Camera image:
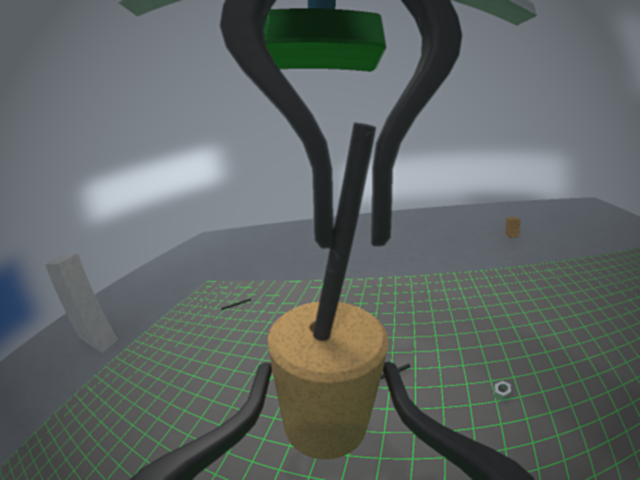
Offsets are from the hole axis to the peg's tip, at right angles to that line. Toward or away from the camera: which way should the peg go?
Away from the camera
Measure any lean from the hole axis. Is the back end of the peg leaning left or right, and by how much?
Right, 10°
